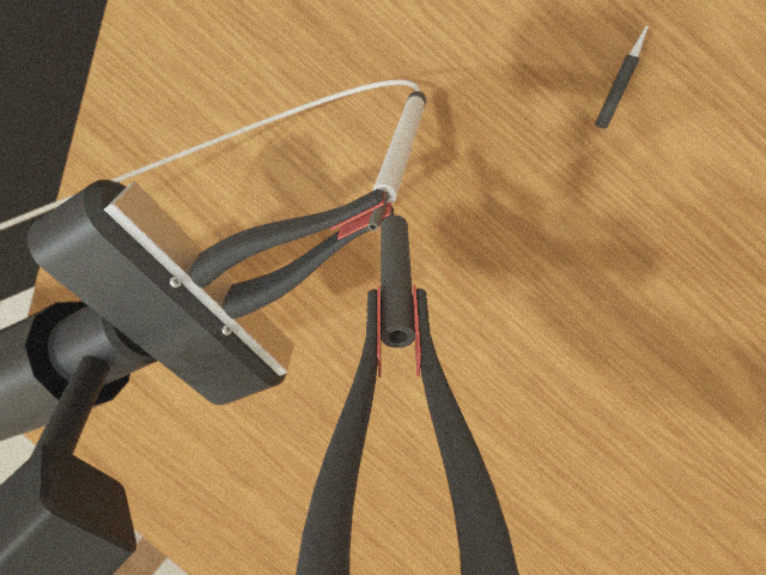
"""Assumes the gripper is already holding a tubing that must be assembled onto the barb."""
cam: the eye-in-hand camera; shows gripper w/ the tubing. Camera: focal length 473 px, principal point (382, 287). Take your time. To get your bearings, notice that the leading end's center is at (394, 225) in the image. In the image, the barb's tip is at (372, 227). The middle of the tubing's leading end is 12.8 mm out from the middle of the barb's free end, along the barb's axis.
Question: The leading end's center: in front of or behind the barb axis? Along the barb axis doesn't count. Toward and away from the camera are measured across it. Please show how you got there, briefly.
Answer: Leading end at (394, 225), barb at (372, 227)
Gap along the axis ≈ 12.8 mm
Pushed straight on, it lands at (400, 205)
Its miss has a component of 29.0 px toward the viewer
Scale that way ≈ 2.1 px/mm
Offset = 29.0 / 2.1 = 13.8 mm
Answer: In front
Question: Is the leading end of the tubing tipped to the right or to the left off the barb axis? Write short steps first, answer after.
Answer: Leading end at (394, 225)
50 mm back along its center line: (397, 332)
If it were straight, that would be at (363, 330)
The difference has a component of 33.1 px to the right
At about 3.55 px/mm, that's 33.1 / 3.55 = 9.3 mm
Its tail end leans asin(9.3 / 50) = 11° that way, so its leading end points to the left
Answer: Left
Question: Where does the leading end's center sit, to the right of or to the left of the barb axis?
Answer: Right
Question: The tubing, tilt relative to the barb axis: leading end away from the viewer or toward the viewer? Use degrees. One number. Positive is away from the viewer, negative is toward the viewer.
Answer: 3
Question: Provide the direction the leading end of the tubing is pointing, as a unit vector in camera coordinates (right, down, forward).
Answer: [0.00, -0.69, 0.72]
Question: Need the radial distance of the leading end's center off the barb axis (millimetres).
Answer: 15.7
